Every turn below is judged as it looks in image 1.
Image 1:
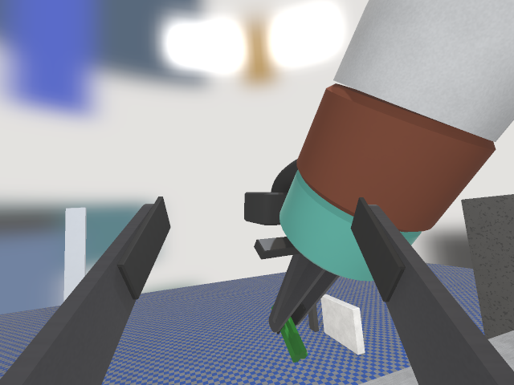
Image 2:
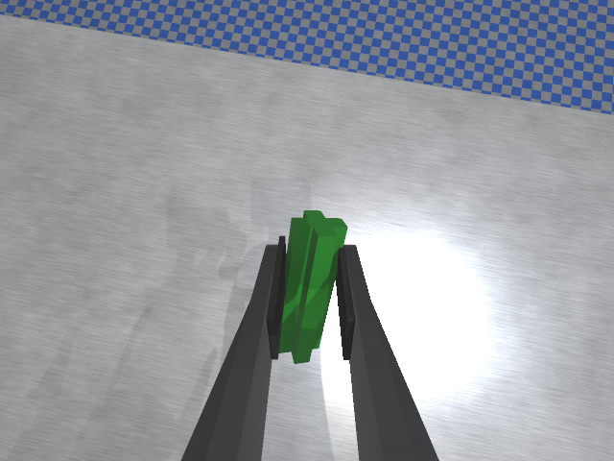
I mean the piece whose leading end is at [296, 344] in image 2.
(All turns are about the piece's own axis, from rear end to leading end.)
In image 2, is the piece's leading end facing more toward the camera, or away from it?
away

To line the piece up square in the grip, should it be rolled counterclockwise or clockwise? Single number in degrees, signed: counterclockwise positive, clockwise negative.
16

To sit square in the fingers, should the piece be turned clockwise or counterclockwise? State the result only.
counterclockwise
